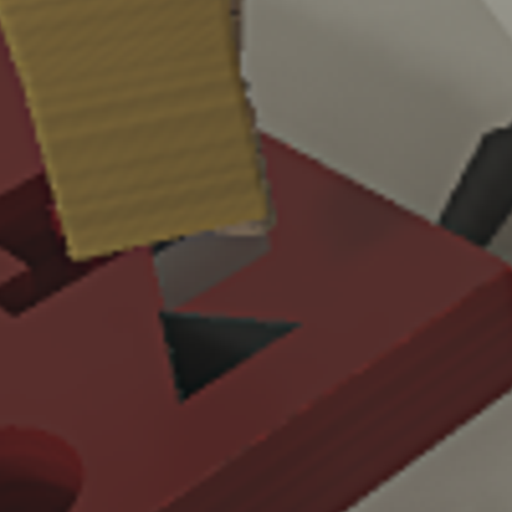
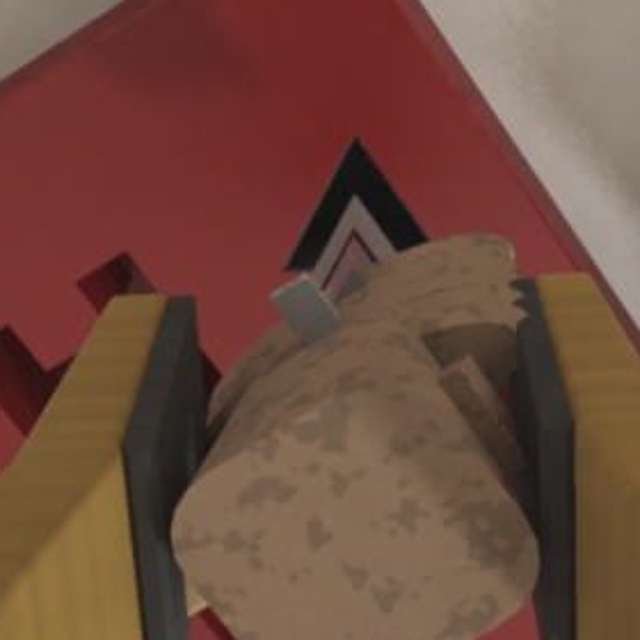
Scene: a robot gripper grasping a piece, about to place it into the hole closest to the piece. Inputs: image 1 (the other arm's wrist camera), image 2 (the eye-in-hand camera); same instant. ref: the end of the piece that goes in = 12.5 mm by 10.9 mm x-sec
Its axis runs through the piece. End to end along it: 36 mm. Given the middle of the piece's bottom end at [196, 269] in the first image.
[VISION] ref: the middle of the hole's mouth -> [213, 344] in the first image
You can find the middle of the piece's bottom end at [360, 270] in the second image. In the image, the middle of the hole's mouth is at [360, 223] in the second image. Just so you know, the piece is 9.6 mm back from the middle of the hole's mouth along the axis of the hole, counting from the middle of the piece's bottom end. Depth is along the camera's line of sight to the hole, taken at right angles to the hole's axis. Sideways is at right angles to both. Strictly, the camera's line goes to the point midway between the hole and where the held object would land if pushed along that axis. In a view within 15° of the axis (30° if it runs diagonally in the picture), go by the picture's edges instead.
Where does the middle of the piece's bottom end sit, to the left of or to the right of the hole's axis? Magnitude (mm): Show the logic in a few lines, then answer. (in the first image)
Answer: Tip at [196, 269], hole at [213, 344]
Gap along the axis ≈ 9.6 mm
Pushed straight in, it lands at [214, 344]
Its miss has a component of 0.3 px to the right
Scale that way ≈ 10.44 px/mm
Offset = 0.3 / 10.44 = 0.0 mm
Answer: 0.0 mm
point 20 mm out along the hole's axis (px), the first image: [176, 182]
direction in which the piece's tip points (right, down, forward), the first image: [0.02, 0.82, 0.57]
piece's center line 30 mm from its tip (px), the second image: [357, 488]
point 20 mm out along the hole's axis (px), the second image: [360, 331]
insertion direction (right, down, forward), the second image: [-0.02, -0.25, 0.97]
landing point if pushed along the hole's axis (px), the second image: [360, 223]

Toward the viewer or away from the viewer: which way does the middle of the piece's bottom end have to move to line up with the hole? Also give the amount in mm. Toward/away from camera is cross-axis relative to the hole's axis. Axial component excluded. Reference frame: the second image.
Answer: 0.0 mm
